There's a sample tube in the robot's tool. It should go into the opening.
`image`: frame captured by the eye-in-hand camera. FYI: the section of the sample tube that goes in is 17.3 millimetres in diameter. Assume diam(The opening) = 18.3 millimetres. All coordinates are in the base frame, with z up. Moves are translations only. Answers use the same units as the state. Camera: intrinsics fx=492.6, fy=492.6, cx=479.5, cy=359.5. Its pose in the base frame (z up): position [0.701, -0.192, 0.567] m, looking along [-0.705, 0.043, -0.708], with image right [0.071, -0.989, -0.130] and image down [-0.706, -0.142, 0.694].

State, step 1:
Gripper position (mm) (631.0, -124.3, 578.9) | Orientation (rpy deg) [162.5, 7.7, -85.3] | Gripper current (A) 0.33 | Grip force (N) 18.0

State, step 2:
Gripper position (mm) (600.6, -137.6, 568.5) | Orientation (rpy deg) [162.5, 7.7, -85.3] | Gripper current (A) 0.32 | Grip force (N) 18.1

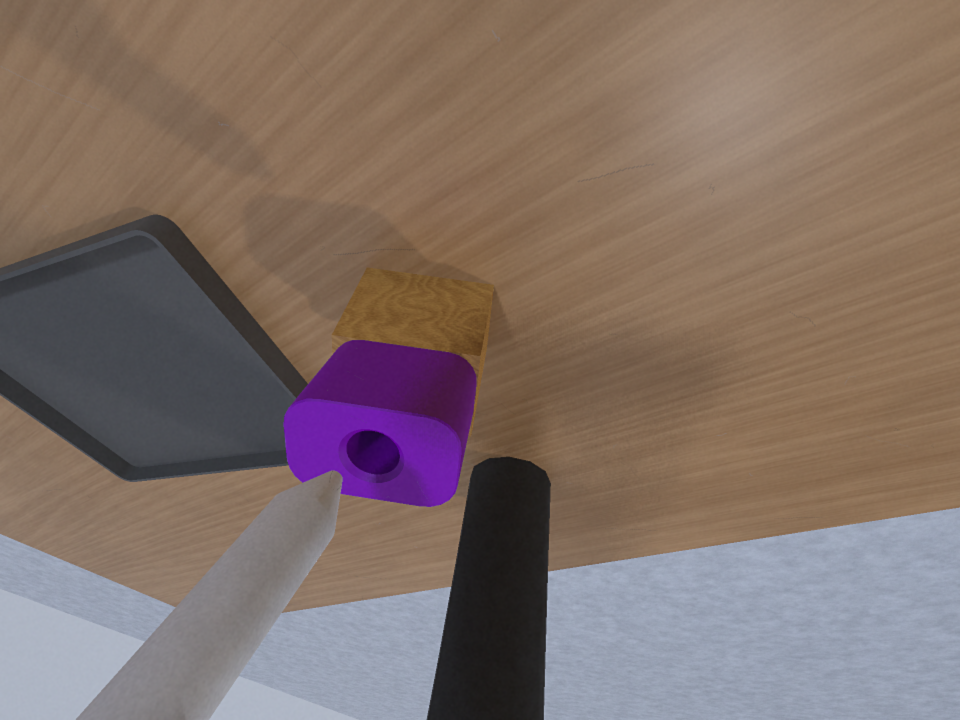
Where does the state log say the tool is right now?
(600.6, -137.6, 568.5)
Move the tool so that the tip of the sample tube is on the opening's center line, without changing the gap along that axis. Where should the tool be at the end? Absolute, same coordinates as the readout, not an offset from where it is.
(587.8, -139.7, 572.5)
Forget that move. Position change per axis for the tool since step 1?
(-30.4, -13.3, -10.4)
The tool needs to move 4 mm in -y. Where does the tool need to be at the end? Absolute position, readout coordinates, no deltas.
(600.6, -141.6, 568.5)
